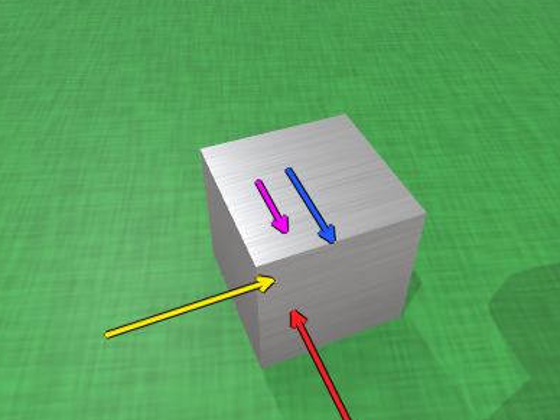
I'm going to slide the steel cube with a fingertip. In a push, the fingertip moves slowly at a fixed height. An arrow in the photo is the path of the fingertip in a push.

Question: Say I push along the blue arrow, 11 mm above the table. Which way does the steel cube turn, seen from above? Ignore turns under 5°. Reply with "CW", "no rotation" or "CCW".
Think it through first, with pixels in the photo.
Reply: The push goes from (288, 170) to (332, 240).
In the photo, it goes mostly down.
The center of mass is at (305, 236). Projected to the push's height, it's at (304, 262).
The push's line passes right of the center of mass.
Pushing down, right of the center of mass, turns it clockwise.
Answer: CW
